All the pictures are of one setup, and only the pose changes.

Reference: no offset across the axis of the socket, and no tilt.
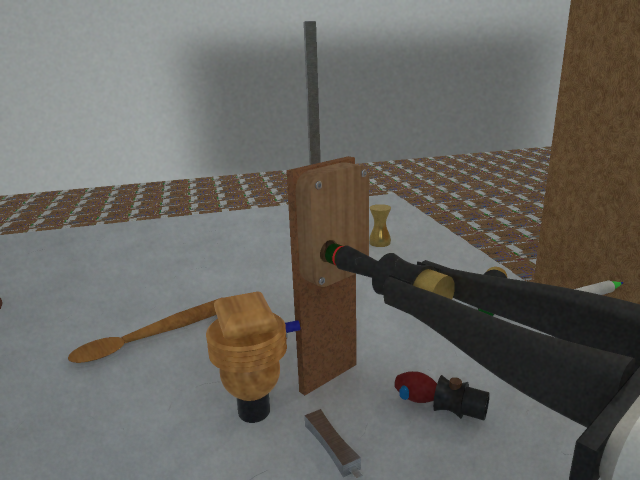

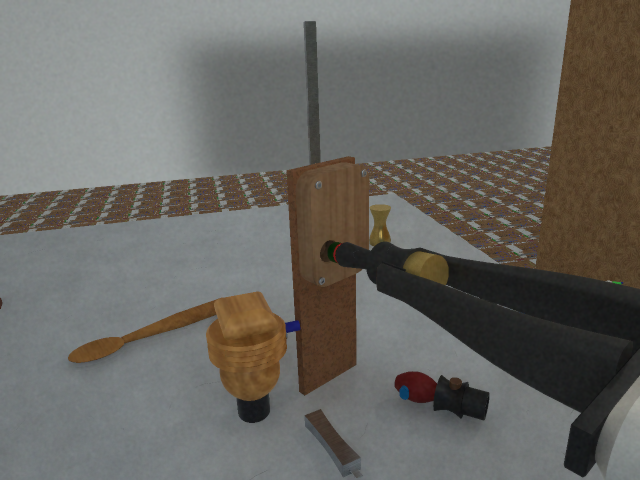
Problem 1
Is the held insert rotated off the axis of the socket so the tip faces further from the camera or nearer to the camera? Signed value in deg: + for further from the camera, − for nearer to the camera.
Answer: 10
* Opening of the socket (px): (329, 251)
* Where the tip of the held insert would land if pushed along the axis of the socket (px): (331, 250)
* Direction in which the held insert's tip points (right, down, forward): [-0.57, -0.12, 0.81]

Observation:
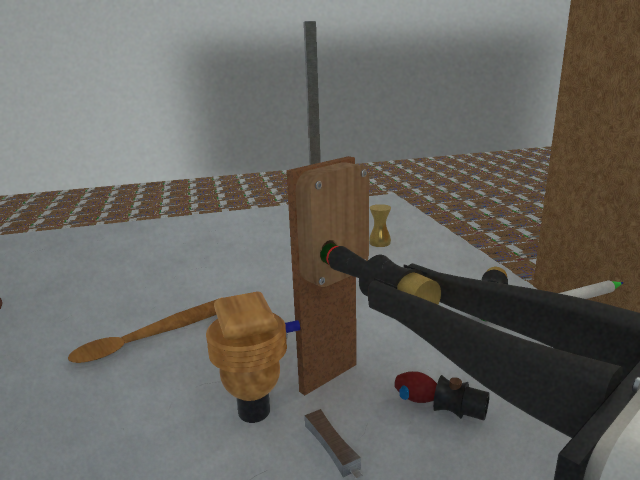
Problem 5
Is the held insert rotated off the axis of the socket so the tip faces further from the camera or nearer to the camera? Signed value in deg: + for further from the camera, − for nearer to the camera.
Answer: 6
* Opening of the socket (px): (329, 251)
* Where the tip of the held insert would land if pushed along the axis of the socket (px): (325, 251)
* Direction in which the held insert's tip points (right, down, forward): [-0.58, -0.27, 0.77]
